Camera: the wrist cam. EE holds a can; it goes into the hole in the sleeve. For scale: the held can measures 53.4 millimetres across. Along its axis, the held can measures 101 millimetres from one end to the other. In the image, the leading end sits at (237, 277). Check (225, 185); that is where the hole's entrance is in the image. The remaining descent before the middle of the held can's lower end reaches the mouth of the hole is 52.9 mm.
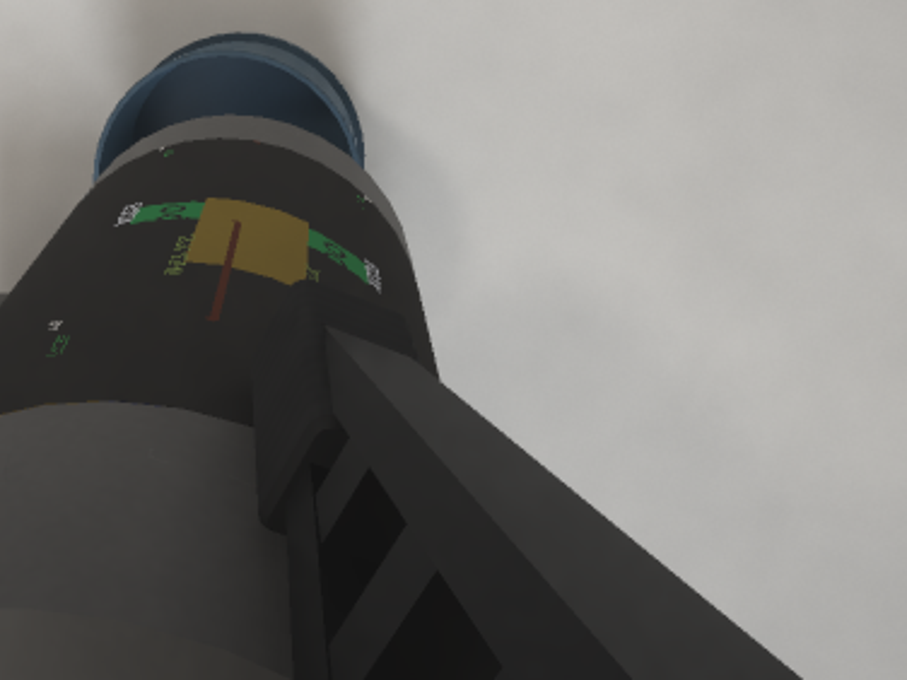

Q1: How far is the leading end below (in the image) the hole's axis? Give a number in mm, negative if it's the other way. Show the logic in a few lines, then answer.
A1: Leading end at (237, 277), hole at (225, 185)
Gap along the axis ≈ 52.9 mm
Pushed straight in, it lands at (259, 202)
Its miss has a component of 16.9 px down in the image
Scale that way ≈ 4.62 px/mm
Offset = 16.9 / 4.62 = 3.7 mm
So: +3.7
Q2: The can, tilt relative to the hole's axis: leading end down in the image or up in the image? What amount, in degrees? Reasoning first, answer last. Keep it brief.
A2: Leading end at (237, 277)
50 mm back along its center line: (194, 474)
If it were straight, that would be at (193, 422)
The difference has a component of 52.8 px down in the image
At about 9.18 px/mm, that's 52.8 / 9.18 = 5.8 mm
Its back end leans asin(5.8 / 50) = 7° that way, so its leading end points up in the image
So: 7° up
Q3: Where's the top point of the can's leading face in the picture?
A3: (236, 124)
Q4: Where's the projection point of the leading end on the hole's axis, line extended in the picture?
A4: (190, 253)
